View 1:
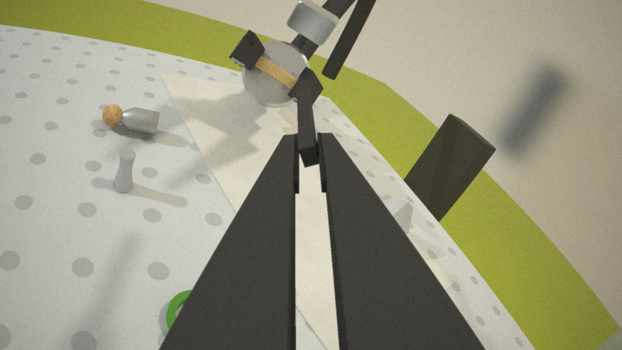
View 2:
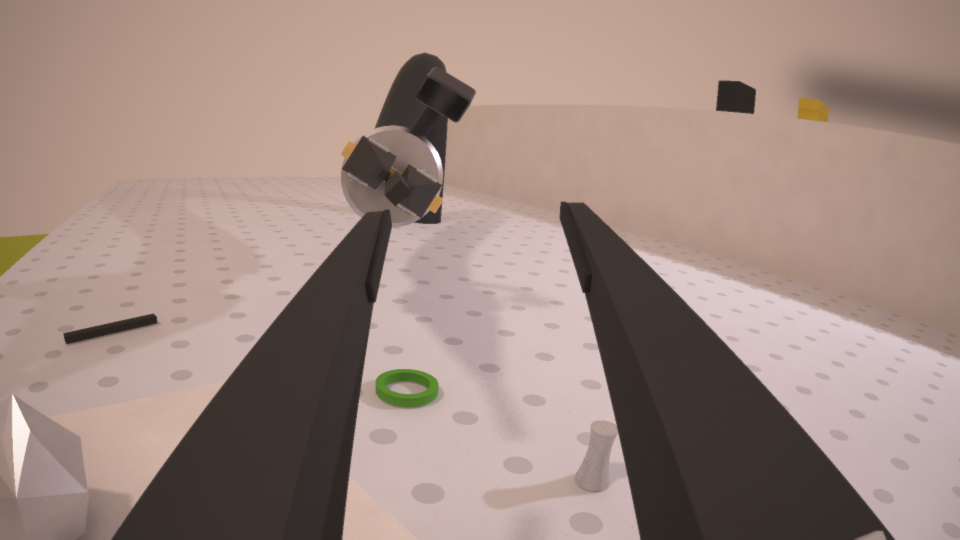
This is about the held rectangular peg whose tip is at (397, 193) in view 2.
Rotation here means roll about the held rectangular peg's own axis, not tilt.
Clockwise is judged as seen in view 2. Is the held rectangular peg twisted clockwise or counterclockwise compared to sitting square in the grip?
Clockwise
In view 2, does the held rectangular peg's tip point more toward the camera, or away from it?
Toward
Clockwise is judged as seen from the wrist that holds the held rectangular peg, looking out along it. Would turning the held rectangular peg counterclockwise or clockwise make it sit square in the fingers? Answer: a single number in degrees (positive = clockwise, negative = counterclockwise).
+14
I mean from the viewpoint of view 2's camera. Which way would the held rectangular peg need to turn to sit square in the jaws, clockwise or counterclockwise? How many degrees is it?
14 degrees counterclockwise
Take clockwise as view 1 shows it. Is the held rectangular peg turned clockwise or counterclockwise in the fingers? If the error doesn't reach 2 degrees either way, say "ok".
Counterclockwise
